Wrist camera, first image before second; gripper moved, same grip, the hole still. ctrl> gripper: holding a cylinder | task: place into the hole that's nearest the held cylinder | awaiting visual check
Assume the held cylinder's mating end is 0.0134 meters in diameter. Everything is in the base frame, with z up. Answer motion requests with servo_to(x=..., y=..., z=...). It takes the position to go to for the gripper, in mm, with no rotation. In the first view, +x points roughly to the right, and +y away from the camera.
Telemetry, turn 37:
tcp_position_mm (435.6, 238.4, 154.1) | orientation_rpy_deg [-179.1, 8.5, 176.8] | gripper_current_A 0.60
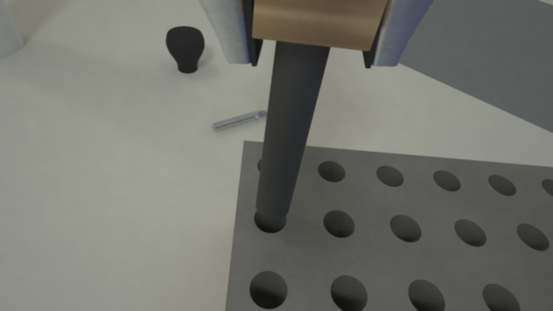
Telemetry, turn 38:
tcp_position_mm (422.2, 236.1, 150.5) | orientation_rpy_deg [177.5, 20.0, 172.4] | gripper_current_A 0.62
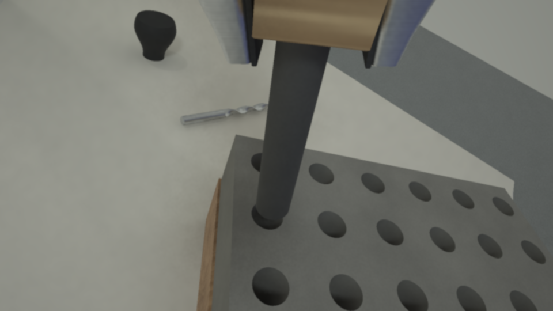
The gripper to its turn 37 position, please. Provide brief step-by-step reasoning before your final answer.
Now at (422.2, 236.1, 150.5)
Move by (13.4, 2.3, 3.6)
x: 422.2 + 13.4 = 435.6
y: 236.1 + 2.3 = 238.4
z: 150.5 + 3.6 = 154.1
So: servo_to(x=435.6, y=238.4, z=154.1)
